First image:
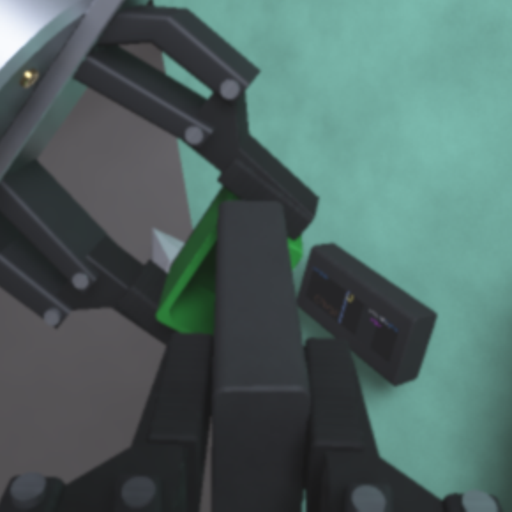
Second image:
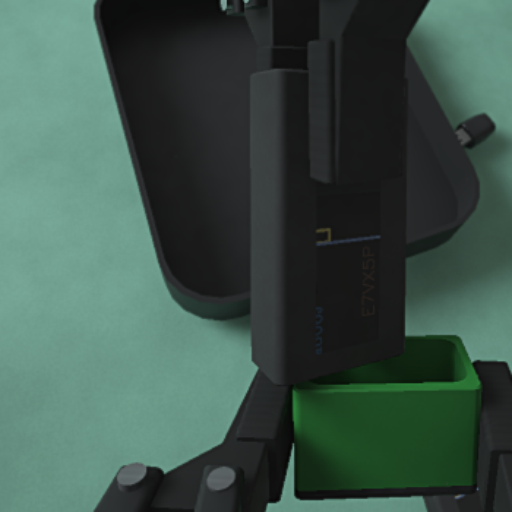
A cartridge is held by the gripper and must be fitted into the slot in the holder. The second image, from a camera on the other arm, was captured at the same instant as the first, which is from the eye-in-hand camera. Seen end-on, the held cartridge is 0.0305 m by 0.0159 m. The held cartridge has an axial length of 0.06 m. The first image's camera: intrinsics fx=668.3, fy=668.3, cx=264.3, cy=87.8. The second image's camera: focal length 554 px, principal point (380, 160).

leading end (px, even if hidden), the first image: (249, 253)
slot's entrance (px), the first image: (227, 287)
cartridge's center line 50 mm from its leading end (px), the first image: (256, 413)
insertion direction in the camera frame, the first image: [0.02, -0.30, 0.95]
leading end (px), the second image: (329, 357)
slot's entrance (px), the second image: (385, 359)
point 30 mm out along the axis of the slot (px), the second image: (387, 225)
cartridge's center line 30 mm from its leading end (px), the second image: (330, 218)
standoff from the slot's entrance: 1 mm
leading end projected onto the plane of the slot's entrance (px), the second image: (329, 362)
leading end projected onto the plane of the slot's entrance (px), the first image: (249, 250)
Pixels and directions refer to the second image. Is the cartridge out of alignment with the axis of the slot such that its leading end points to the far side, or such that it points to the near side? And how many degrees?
near side, 4.9°
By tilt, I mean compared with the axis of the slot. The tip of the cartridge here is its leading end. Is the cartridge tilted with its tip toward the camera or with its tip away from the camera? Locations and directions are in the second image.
It's tilted 4.9° with its tip toward the camera.
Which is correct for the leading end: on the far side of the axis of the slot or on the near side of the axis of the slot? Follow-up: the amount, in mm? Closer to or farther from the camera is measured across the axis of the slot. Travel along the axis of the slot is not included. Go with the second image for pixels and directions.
near side, 1 mm
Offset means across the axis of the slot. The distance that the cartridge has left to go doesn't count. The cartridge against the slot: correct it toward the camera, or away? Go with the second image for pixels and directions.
away
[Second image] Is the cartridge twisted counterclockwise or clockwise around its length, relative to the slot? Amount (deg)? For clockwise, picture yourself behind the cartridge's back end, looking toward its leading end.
counterclockwise, 29.6°
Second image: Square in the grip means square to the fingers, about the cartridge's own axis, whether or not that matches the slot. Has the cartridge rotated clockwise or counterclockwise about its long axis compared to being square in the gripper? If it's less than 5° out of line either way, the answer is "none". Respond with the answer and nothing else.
none
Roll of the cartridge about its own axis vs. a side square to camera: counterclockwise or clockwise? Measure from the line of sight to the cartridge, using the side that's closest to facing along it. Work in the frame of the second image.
counterclockwise
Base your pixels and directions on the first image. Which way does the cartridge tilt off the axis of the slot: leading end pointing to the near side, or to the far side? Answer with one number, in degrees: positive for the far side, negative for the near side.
-2.1
